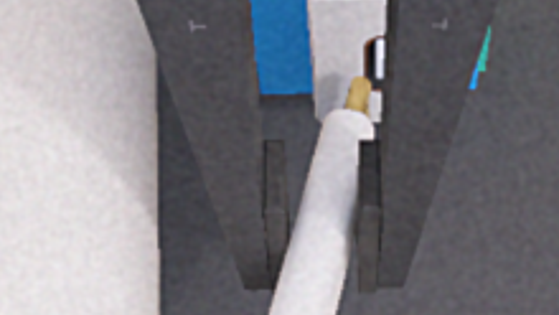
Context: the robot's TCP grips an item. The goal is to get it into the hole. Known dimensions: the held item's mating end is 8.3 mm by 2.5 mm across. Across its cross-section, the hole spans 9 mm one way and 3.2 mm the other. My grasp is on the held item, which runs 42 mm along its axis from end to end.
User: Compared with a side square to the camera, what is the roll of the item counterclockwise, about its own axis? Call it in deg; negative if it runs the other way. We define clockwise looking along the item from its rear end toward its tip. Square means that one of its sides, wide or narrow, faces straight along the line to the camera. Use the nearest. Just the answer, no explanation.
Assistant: 10
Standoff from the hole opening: 0.003 m
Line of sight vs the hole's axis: 51°
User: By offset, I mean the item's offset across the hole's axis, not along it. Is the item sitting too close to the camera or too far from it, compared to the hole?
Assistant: Too far
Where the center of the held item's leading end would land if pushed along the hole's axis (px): (359, 79)
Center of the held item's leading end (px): (360, 101)
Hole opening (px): (380, 64)
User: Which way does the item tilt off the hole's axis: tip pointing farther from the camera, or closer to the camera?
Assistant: Farther
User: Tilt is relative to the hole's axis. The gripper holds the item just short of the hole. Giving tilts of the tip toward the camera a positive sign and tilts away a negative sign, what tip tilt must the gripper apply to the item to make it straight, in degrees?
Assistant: +9°
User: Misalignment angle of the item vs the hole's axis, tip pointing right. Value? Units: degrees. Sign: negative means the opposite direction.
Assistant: 13
